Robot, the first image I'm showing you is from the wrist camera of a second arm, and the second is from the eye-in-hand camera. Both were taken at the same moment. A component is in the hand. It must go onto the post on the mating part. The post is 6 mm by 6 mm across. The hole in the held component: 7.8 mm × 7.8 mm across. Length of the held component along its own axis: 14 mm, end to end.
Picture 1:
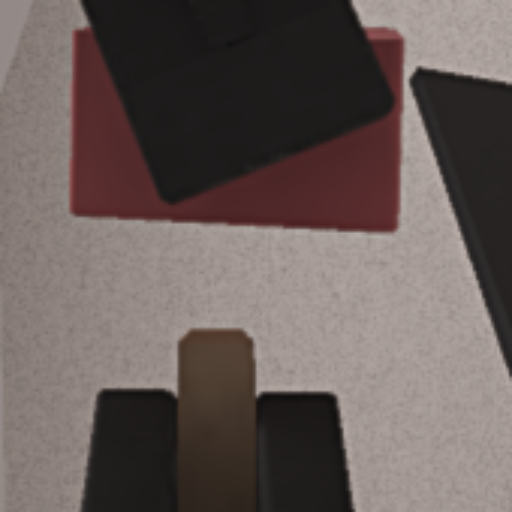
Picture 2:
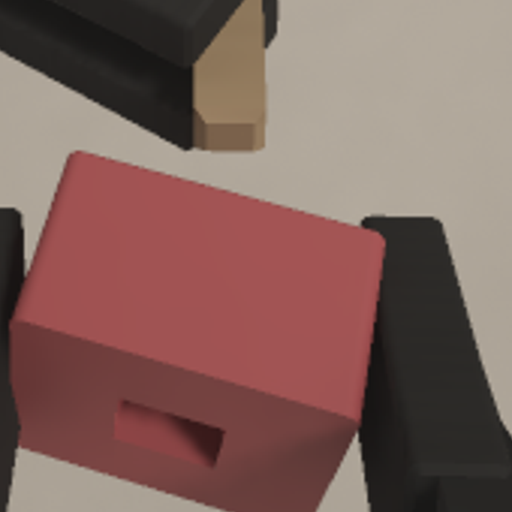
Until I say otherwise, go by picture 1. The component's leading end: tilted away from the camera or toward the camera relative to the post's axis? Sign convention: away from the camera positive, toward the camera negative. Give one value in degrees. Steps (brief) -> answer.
If it were straight, the component would be seen about 93° from end-on
It's seen about 80° from end-on
Its rear end leans 93 - 80 = 13° toward the camera, so its leading end points away from the camera
Final answer: 13
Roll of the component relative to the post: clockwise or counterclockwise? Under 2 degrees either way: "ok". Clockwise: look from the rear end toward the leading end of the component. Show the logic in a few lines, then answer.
Across its leading end, its midline runs from [97, 191] to [394, 206]
Matched to the post, that would run from [95, 193] to [393, 203]
So it's rolled about 6° clockwise
Final answer: clockwise
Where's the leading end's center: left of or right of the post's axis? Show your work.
Leading end at [243, 198], post at [216, 329]
Gap along the axis ≈ 10.4 mm
Pushed straight on, it lands at [244, 330]
Its miss has a component of 27.9 px right
Scale that way ≈ 12.55 px/mm
Offset = 27.9 / 12.55 = 2.2 mm
Final answer: right
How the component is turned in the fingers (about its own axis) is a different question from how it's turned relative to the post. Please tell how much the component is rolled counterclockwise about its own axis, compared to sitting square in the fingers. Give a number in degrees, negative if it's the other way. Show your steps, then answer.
Across its leading end, its midline runs from [97, 191] to [394, 206]
Square in the fingers, that would run from [95, 193] to [393, 203]
So it's rolled about 5° clockwise
Final answer: -5
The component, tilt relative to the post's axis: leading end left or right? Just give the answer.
left
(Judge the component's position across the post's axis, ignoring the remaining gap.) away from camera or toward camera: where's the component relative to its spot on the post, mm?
toward camera, 1.8 mm
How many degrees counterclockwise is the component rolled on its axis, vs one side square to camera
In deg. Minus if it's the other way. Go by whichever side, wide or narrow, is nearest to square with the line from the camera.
-5
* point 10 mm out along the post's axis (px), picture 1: [215, 204]
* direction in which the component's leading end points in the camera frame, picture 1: [-0.02, 1.00, 0.04]
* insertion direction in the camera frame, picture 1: [-0.01, 0.98, -0.18]
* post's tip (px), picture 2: [229, 137]
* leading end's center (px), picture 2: [208, 263]
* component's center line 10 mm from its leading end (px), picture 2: [179, 385]
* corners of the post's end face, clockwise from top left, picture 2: [205, 123], [254, 124], [253, 152], [205, 151]
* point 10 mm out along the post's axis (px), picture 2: [231, 245]
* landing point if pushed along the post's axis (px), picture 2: [208, 152]
